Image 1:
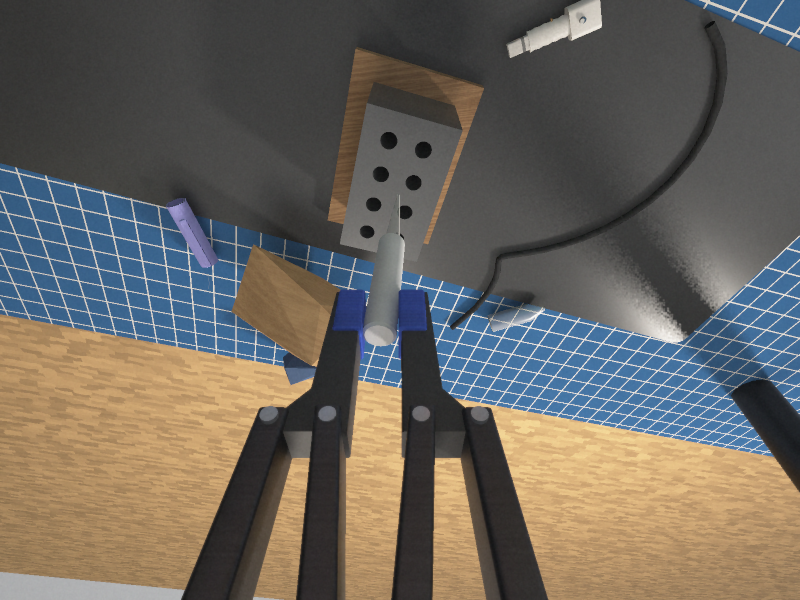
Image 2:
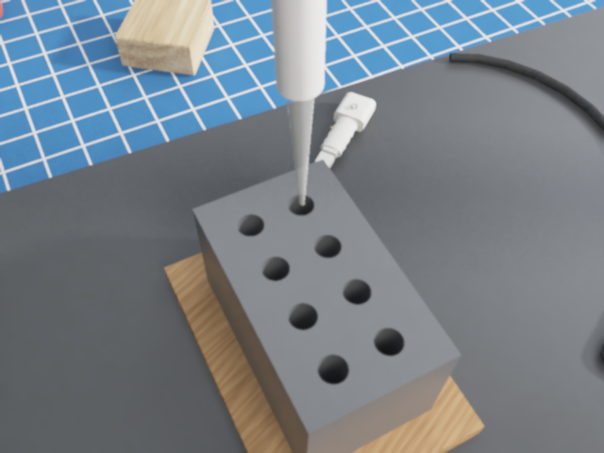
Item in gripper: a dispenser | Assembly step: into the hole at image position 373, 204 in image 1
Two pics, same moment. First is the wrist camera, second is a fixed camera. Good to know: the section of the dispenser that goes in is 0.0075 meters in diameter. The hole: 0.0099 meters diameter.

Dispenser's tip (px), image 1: (398, 195)
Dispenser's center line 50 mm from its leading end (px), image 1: (391, 243)
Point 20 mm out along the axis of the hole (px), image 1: (371, 219)
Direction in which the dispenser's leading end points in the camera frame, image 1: [0.06, -0.64, 0.77]
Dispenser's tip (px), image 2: (301, 203)
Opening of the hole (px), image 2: (303, 316)
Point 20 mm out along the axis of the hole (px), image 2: (304, 286)
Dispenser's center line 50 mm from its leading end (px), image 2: (300, 85)
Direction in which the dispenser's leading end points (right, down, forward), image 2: [0.01, 0.56, 0.83]
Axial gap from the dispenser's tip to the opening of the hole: 27.7 mm
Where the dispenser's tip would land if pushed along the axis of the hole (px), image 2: (300, 251)
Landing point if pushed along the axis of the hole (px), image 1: (399, 175)
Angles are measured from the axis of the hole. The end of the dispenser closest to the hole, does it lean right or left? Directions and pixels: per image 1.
It leans right.
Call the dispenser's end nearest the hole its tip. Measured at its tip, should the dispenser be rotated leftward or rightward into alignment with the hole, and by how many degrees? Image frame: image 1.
Leftward, 2°
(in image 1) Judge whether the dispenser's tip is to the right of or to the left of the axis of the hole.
Right
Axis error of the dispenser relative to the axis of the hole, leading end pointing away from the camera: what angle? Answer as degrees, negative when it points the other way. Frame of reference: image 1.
0
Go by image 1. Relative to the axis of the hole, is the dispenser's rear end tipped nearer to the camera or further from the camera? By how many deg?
0°
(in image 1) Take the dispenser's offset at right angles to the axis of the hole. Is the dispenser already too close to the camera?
Yes
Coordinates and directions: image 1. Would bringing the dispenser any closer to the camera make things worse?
Yes
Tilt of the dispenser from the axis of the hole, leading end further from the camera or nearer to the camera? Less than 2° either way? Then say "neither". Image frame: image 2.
neither
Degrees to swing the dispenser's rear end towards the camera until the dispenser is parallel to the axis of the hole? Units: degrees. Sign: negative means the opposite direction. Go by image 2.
-1
